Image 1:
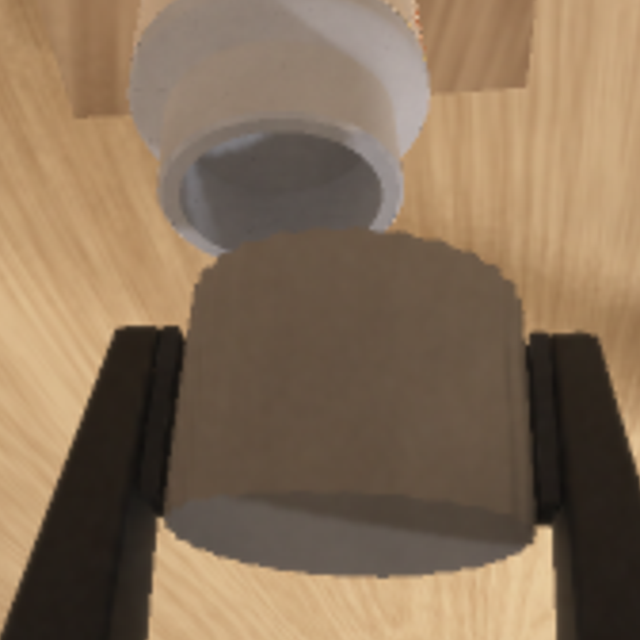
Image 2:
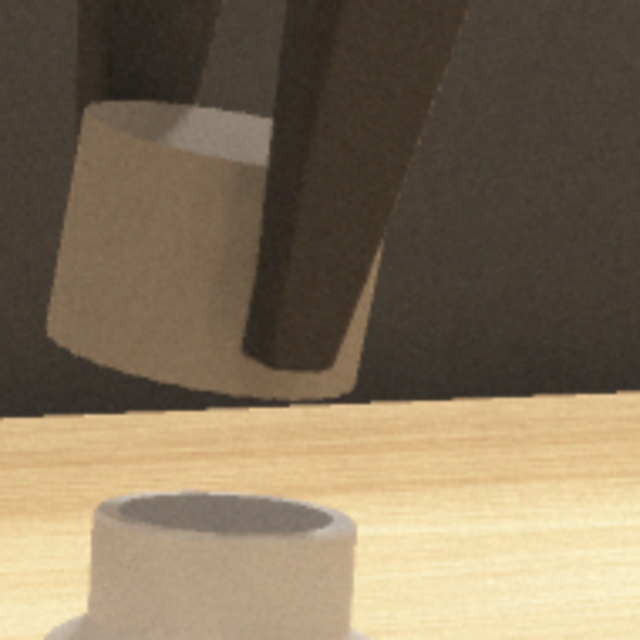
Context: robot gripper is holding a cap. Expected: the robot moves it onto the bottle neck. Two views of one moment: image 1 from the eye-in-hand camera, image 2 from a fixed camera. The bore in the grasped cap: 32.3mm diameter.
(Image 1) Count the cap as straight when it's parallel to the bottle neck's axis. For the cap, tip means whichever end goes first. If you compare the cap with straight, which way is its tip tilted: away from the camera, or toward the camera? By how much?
Toward the camera, 5 degrees
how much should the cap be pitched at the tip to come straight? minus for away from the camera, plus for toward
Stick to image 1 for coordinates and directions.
-5°
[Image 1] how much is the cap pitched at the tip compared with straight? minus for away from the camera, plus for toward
+5°
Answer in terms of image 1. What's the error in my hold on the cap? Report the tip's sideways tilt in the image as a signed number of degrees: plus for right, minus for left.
6°
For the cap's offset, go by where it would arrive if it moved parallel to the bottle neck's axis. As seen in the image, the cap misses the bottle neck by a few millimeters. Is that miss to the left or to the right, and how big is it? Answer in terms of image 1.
To the right, 8.1 mm
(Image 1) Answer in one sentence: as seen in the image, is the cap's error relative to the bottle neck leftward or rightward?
Its error is rightward.
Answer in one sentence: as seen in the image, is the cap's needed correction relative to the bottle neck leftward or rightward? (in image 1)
Its needed correction is leftward.
